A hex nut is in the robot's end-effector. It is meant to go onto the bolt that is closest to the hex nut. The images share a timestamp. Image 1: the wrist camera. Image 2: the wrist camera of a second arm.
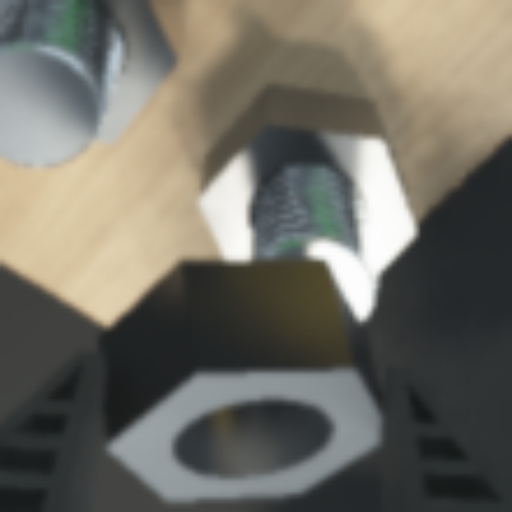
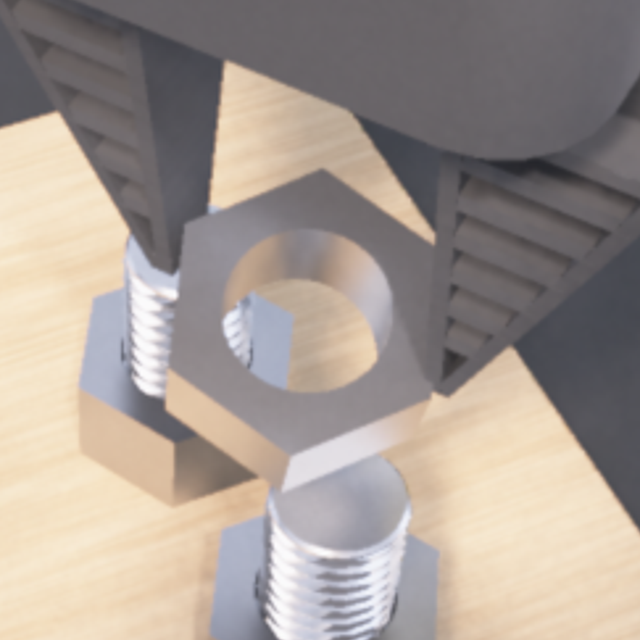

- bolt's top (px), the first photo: (310, 294)
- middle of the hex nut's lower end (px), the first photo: (234, 330)
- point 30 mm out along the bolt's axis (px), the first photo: (314, 469)
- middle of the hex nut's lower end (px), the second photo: (296, 355)
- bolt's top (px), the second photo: (340, 496)
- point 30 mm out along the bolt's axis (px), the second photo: (368, 308)
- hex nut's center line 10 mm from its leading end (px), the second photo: (304, 322)
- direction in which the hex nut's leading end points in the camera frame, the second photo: [0.00, 0.17, 0.99]
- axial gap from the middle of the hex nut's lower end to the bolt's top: 13.7 mm
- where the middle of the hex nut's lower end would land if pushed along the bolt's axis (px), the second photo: (287, 437)
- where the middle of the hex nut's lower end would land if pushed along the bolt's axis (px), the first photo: (239, 261)
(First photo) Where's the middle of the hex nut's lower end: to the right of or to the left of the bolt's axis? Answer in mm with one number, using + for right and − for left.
-8.5
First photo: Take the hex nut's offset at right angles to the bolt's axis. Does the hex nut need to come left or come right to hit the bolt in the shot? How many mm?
Right, 8.5 mm
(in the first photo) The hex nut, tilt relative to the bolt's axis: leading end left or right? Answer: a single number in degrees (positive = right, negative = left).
-10
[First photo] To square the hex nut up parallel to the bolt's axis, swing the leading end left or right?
right
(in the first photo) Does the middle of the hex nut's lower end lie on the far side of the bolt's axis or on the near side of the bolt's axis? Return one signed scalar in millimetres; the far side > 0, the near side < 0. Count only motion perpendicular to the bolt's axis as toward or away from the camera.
-4.6
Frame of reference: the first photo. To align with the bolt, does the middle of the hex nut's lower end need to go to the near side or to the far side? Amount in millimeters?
far side, 4.6 mm
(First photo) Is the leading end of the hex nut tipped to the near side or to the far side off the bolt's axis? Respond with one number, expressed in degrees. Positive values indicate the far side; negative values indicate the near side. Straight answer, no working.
-19
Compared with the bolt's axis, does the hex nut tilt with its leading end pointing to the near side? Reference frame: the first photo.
yes
